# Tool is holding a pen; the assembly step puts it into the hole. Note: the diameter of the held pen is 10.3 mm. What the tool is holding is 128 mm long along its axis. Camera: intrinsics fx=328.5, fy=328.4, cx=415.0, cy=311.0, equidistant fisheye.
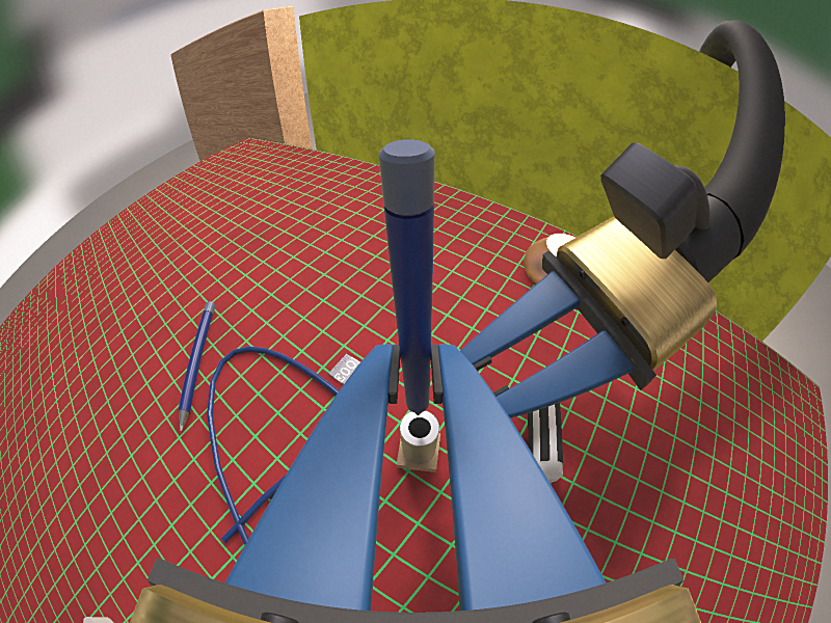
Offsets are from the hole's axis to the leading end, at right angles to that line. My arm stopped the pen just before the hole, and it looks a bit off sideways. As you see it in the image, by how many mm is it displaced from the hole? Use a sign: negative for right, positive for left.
+0.9 mm
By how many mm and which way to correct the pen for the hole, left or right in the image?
0.9 mm right
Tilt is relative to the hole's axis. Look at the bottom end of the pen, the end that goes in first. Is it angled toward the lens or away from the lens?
away
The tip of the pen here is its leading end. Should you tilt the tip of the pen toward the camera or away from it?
toward
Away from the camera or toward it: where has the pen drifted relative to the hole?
Away from it
